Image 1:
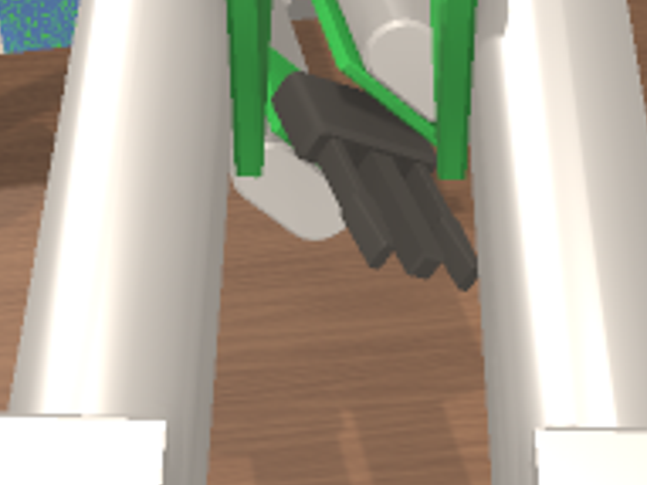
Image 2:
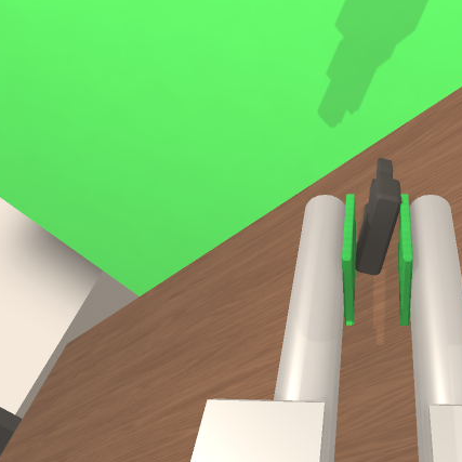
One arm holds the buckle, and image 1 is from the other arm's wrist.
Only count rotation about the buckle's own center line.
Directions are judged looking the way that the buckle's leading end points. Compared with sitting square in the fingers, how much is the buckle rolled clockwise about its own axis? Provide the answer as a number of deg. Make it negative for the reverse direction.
15
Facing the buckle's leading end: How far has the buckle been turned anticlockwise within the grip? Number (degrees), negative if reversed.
15
